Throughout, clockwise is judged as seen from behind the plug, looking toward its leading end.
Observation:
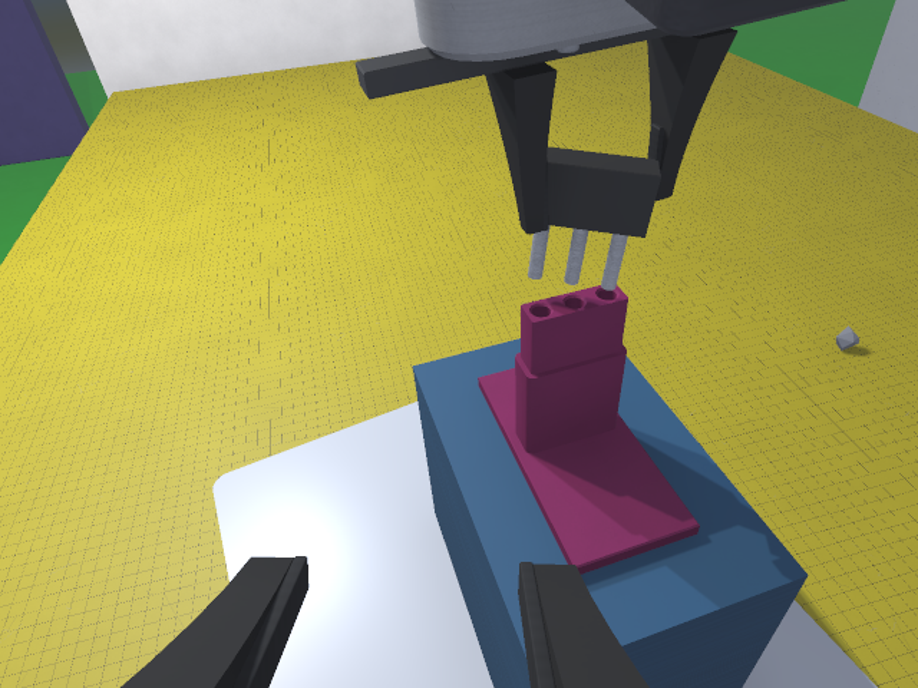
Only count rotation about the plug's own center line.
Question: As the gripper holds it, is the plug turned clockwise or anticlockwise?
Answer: clockwise
